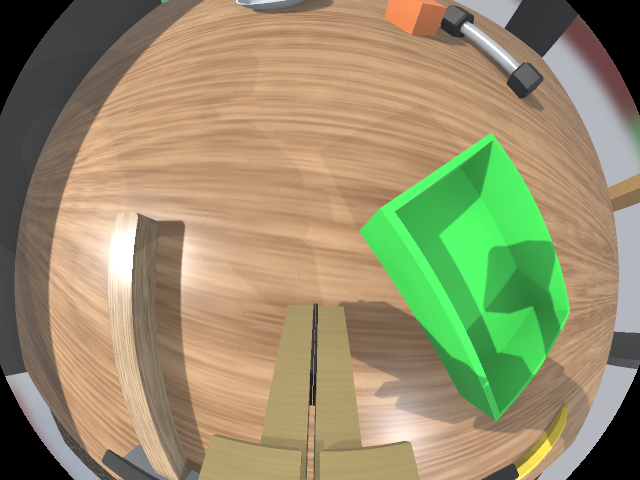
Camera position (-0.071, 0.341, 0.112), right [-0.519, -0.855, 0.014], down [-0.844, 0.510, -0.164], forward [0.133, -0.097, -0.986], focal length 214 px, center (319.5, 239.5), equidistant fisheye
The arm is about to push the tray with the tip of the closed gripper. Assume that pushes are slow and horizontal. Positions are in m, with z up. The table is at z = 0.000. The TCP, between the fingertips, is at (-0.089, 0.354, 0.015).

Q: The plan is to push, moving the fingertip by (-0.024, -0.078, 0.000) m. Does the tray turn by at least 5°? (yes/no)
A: yes

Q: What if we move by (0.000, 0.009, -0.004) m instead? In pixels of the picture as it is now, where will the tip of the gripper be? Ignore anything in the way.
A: (299, 331)

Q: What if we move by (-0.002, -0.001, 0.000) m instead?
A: (318, 326)

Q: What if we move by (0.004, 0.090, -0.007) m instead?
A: (183, 377)

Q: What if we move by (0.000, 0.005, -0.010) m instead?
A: (306, 324)
